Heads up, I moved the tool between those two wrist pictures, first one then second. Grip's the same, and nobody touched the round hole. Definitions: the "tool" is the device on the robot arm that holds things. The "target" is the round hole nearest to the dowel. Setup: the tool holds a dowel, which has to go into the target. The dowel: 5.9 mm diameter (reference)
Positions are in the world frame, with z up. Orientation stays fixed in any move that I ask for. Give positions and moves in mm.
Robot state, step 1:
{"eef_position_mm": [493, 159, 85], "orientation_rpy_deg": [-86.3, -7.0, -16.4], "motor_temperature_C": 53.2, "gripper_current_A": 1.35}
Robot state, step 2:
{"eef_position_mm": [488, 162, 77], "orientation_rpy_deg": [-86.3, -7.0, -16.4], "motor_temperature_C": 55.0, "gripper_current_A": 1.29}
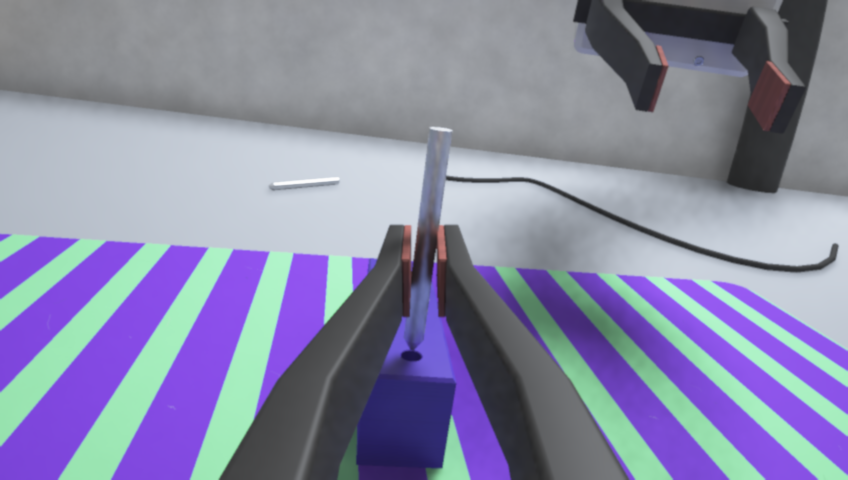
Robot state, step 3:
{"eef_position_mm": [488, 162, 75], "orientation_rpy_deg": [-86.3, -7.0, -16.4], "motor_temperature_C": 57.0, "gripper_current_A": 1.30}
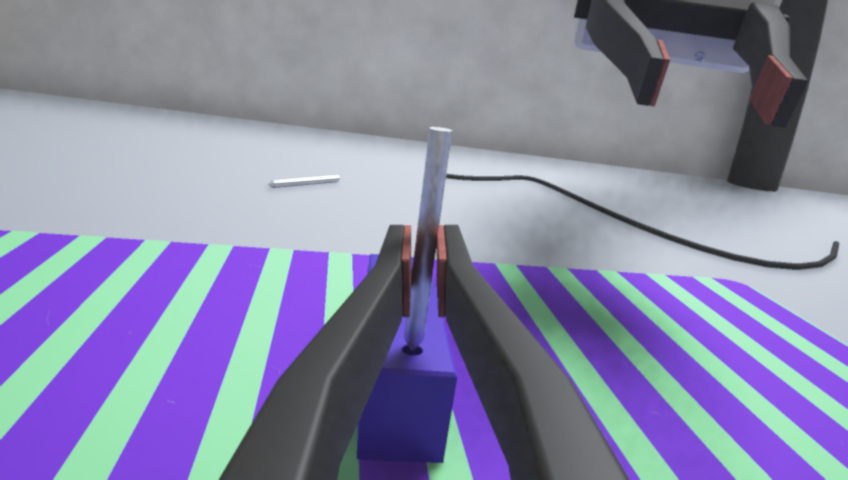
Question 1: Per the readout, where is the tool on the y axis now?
162

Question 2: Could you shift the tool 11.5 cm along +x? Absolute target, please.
[603, 162, 75]
